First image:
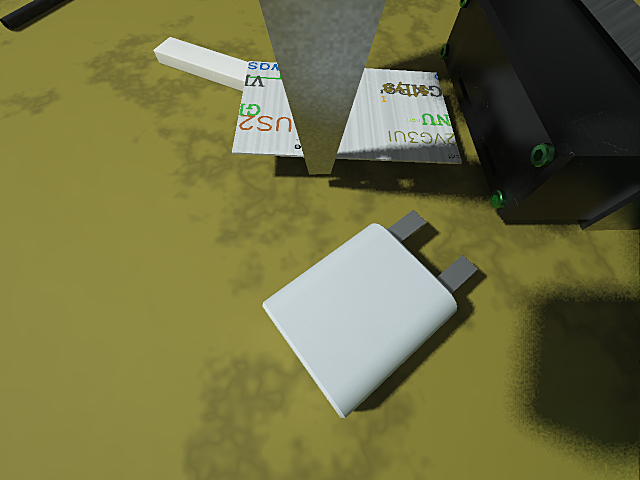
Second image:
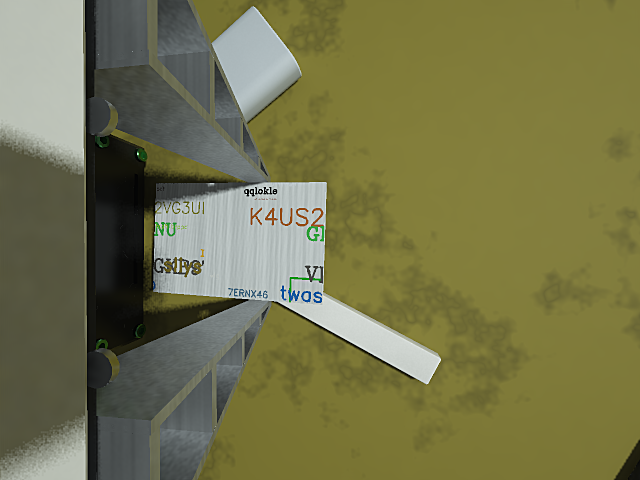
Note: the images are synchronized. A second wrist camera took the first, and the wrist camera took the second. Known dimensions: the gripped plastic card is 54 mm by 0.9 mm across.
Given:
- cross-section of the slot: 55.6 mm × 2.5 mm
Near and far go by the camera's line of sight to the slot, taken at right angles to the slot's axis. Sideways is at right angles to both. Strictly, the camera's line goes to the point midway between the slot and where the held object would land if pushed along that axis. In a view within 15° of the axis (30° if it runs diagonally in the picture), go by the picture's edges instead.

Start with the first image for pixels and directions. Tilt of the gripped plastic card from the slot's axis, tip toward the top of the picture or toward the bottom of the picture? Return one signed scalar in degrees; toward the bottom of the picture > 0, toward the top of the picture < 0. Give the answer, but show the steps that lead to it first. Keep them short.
Tip at x=447, y=114
50 mm back along its center line: x=329, y=107
If it were straight, that would be at x=329, y=113
The difference has a component of 6.0 px toward the top of the picture
At about 2.64 px/mm, that's 6.0 / 2.64 = 2.3 mm
Its rear end leans asin(2.3 / 50) = 3° that way, so its tip points toward the bottom of the picture
Answer: 3

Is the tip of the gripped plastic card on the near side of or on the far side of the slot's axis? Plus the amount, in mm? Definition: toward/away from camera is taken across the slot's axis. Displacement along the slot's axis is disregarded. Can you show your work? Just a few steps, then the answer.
The first image: tip at x=447, y=114, slot at x=475, y=121
The second image: tip at x=154, y=237, slot at x=135, y=229
Let g be the gap along the axis, d the offset away from the first image's camera, and s the offset downward in the first image
s ≈ -2.9 mm
In the first image it looks 11.1 mm out along the axis: 0.88 g + 0.47 d + 0.01 s = 11.1
In the second image it looks 4.2 mm across the axis (down is positive): 0.79 d - 0.62 s = 4.2
Solving: g = 11.0 mm, d = 3.0 mm
Answer: Far side, 3.0 mm

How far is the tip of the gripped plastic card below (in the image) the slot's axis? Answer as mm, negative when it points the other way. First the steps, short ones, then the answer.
Tip at x=447, y=114, slot at x=475, y=121
Gap along the axis ≈ 10.9 mm
Pushed straight in, it lands at x=473, y=114
Its miss has a component of 7.6 px toward the top of the picture
Scale that way ≈ 2.64 px/mm
Offset = 7.6 / 2.64 = 2.9 mm
Answer: -2.9
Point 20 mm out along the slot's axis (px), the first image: x=428, y=121
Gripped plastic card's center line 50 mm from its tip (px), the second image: x=248, y=240
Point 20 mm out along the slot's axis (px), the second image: x=171, y=229
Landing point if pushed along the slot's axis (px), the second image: x=135, y=237

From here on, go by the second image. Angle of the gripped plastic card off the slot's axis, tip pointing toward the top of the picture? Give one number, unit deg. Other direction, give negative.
1
